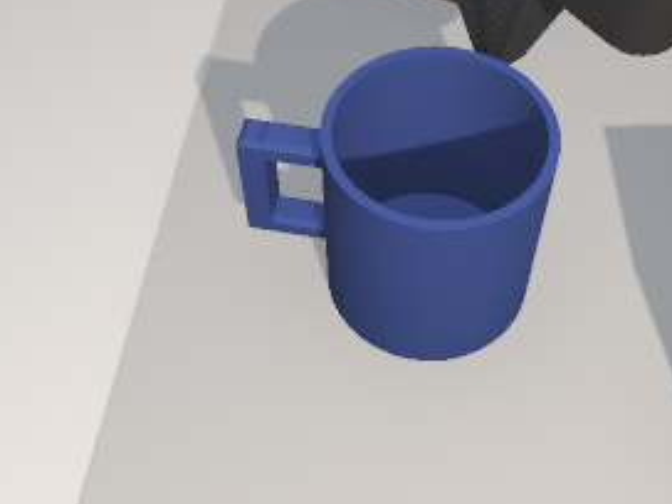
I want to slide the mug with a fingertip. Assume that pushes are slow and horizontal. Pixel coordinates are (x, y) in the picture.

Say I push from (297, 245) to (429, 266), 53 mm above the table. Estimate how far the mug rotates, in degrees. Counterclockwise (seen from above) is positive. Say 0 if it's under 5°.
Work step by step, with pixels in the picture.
In the picture, it goes mostly right.
The center of mass is at (414, 215). Projected to the push's height, it's at (416, 181).
The push's line passes below the center of mass.
Pushing right, below the center of mass, turns it counterclockwise.
Answer: 42
